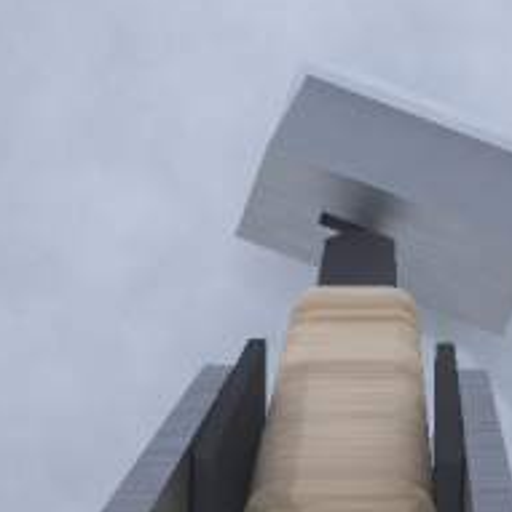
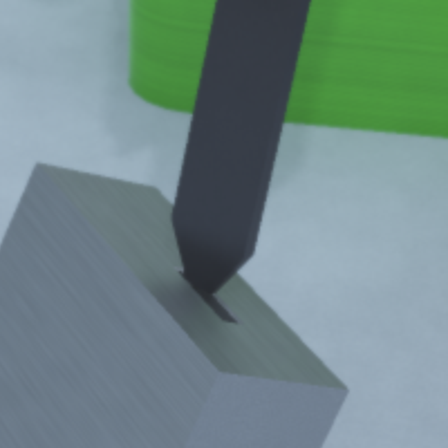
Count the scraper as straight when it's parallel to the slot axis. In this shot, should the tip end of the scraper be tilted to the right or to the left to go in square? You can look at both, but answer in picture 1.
It should be tilted to the right.

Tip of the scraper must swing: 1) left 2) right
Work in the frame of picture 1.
2

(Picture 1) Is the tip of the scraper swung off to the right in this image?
No.

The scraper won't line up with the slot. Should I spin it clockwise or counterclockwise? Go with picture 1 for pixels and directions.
Spin it 20° clockwise.

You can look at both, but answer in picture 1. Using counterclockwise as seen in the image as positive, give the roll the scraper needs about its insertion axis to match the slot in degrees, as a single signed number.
-20

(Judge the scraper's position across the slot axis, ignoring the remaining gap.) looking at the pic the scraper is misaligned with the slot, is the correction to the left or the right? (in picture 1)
to the left

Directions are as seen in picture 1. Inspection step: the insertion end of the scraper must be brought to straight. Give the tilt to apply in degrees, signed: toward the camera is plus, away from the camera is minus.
13°
